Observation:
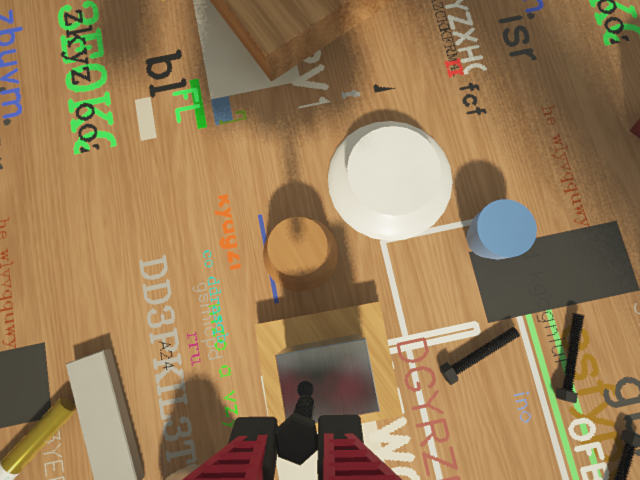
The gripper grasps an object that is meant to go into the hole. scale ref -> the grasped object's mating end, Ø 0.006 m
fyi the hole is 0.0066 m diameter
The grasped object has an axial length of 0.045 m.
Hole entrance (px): (305, 389)
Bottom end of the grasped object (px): (305, 403)
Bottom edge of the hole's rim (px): (305, 398)
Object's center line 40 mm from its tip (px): (297, 436)
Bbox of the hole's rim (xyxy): [297, 380, 313, 398]
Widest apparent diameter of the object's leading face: 18 px
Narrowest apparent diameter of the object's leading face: 17 px
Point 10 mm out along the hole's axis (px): (304, 393)
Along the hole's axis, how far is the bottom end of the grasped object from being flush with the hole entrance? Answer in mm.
Hard to tell when looking along the axis: roughly 20 to 40 mm. A side view would help.
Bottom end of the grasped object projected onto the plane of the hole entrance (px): (309, 389)
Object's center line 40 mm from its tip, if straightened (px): (297, 436)
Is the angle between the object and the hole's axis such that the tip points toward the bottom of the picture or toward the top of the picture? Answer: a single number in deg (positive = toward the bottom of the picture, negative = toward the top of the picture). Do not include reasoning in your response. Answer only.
0
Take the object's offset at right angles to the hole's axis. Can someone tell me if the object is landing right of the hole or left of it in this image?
It's landing right of it.
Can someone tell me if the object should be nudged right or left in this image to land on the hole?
It should be nudged left.
